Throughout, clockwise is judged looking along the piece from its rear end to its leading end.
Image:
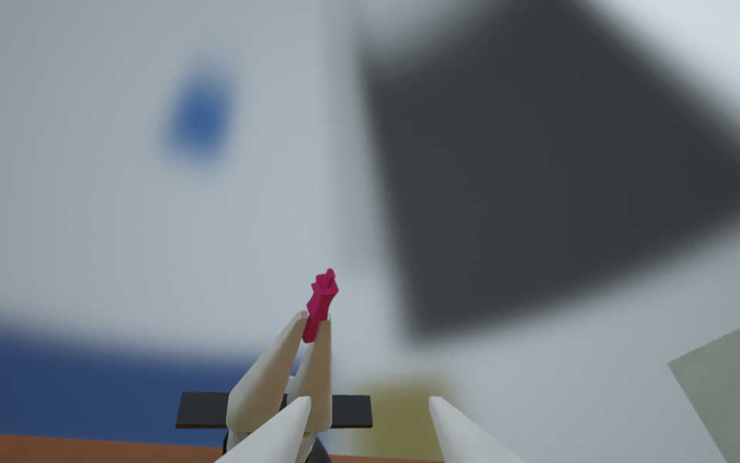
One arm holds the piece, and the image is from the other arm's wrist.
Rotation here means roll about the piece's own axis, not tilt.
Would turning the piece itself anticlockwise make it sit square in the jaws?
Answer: Yes
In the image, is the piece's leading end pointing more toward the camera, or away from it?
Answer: Toward
